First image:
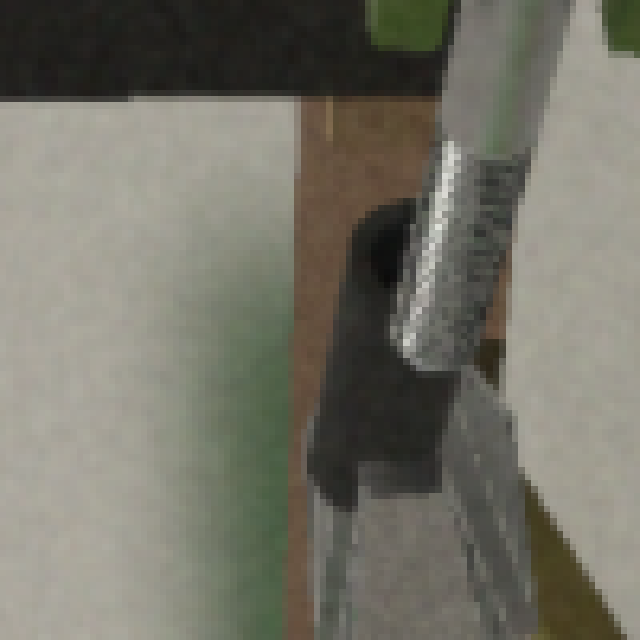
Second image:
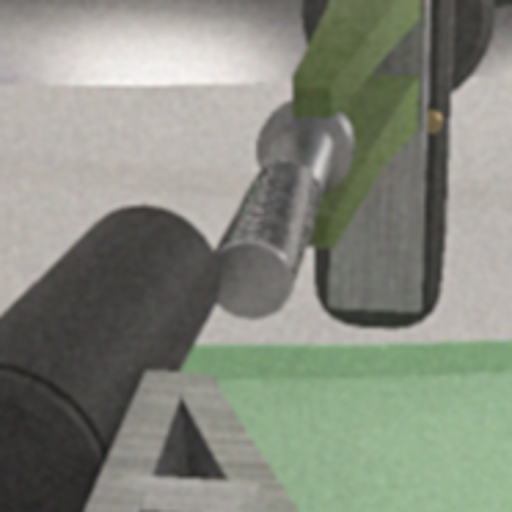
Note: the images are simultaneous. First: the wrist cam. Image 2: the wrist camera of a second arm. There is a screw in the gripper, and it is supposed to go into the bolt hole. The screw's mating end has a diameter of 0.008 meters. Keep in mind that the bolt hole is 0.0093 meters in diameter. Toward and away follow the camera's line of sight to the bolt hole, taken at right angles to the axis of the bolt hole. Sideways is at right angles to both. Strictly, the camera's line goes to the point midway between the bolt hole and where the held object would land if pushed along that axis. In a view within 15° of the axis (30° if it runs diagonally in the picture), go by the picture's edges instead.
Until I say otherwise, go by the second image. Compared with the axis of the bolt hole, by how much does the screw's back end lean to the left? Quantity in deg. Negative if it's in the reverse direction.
1.3
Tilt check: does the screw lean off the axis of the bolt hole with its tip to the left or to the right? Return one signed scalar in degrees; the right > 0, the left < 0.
1.3
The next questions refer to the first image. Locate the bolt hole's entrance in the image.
x=420, y=259
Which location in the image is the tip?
x=435, y=336
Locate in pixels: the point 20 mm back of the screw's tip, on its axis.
x=471, y=194
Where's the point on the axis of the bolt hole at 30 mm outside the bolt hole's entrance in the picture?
x=472, y=40
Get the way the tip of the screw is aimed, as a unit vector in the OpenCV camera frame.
[0.03, 0.48, 0.87]
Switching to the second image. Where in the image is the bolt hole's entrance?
x=147, y=275
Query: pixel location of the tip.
x=249, y=281
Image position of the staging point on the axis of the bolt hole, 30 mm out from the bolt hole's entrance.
x=213, y=188
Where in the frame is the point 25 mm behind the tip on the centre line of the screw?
x=281, y=203
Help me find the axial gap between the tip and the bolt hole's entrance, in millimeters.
1
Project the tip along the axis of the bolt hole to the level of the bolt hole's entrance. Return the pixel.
x=246, y=285
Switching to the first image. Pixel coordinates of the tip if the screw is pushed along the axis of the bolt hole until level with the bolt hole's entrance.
x=433, y=343
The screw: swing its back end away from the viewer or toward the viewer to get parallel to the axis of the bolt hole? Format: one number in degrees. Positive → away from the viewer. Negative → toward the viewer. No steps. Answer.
-1.4
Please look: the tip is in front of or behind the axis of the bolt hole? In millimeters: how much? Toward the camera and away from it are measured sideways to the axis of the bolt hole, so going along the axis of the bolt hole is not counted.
8 mm in front
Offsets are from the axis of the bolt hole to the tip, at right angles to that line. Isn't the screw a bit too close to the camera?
Yes
